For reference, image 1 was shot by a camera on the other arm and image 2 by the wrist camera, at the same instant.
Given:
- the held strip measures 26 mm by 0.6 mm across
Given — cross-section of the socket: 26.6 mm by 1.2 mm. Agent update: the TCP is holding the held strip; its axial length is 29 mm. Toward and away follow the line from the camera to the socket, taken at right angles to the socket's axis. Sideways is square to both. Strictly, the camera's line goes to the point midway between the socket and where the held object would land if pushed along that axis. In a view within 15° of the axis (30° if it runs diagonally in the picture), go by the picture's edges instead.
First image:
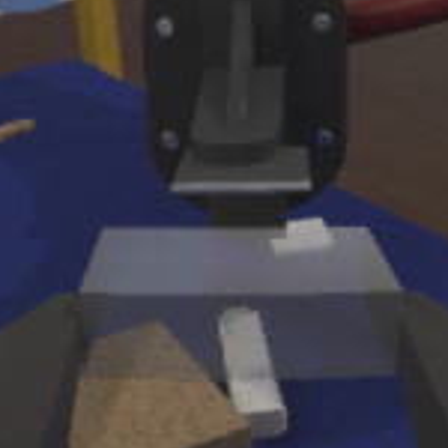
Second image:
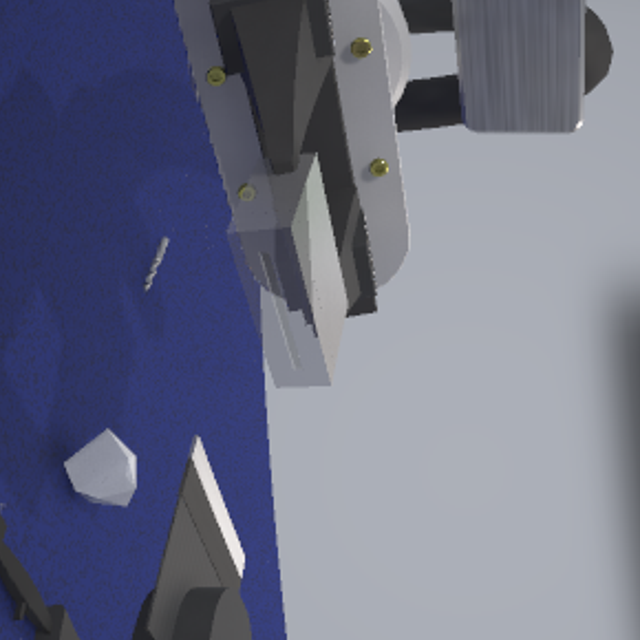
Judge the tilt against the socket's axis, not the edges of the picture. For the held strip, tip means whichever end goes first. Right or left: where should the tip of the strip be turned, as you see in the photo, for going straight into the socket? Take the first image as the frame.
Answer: right

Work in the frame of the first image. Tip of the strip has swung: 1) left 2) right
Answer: 1

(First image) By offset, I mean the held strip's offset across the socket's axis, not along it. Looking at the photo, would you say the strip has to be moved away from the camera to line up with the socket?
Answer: No

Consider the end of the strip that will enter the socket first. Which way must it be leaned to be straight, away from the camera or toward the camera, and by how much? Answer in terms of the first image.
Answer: Toward the camera, 3°

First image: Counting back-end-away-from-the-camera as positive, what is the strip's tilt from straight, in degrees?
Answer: -3 degrees

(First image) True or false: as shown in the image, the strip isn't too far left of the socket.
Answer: True

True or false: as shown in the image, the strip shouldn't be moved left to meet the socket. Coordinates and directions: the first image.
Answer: False
